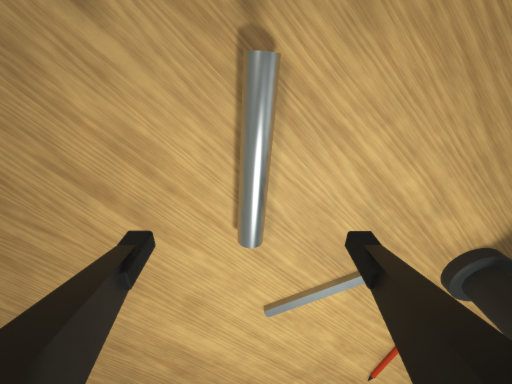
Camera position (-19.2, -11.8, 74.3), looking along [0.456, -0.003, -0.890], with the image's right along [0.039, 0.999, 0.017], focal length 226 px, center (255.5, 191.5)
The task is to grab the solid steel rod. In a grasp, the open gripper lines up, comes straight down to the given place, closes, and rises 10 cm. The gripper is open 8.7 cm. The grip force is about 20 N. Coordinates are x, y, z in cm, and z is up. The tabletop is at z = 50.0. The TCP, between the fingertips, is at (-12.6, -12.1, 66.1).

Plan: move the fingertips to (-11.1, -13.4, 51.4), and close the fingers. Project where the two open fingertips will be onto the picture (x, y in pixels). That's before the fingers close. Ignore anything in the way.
(198, 161) and (280, 162)

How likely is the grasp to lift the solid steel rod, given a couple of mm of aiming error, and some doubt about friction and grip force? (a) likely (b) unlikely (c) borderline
c
